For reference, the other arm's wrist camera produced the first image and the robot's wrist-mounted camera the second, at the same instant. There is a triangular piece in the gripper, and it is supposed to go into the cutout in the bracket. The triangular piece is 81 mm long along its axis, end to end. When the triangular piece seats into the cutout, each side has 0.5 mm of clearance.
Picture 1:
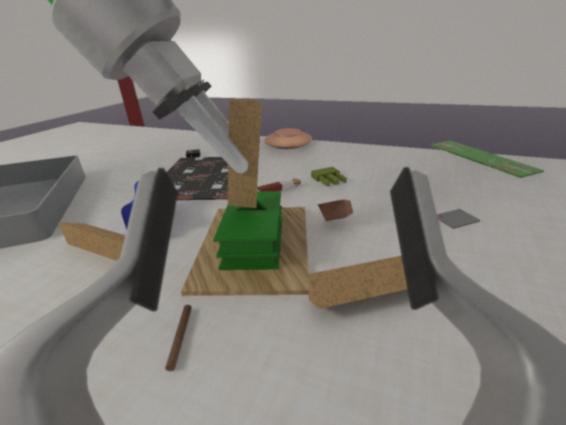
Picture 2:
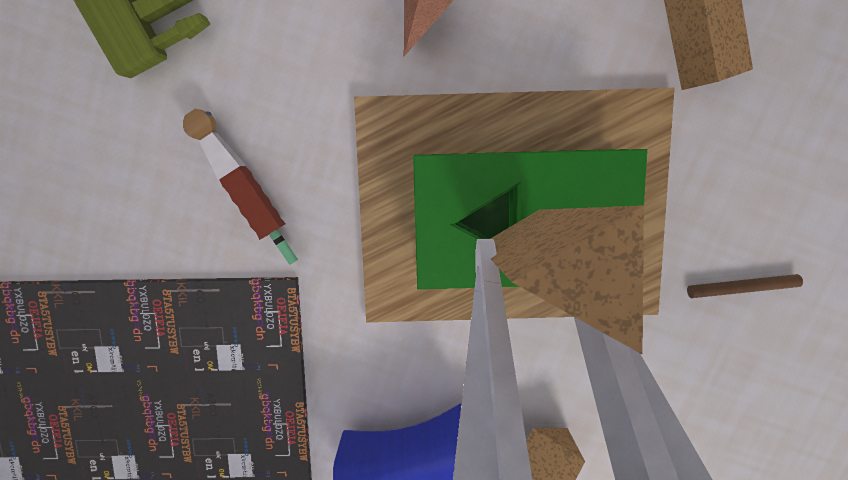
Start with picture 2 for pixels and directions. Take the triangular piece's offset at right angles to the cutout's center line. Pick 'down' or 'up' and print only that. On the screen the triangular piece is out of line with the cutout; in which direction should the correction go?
up
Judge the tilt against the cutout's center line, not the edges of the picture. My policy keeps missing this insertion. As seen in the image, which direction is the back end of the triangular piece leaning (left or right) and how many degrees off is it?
Left, 3 degrees
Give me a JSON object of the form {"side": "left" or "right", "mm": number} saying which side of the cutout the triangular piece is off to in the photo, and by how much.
{"side": "right", "mm": 6.4}
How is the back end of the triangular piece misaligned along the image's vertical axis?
Tilted up
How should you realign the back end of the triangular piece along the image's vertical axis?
Tilt it down
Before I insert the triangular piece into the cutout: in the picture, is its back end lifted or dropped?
Lifted
